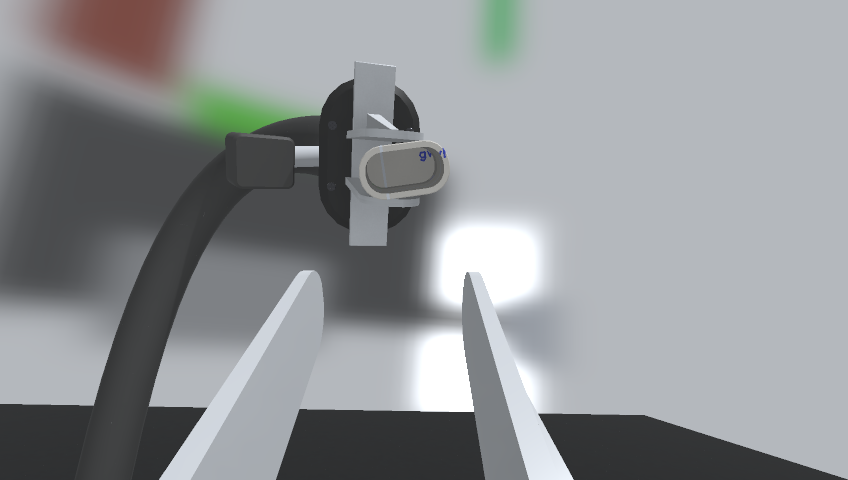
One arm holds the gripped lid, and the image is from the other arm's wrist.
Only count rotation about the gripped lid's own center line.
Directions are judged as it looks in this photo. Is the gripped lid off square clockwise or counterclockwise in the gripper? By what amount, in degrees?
counterclockwise, 11 degrees
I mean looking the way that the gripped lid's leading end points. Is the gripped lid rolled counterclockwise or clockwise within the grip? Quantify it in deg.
clockwise, 11 degrees
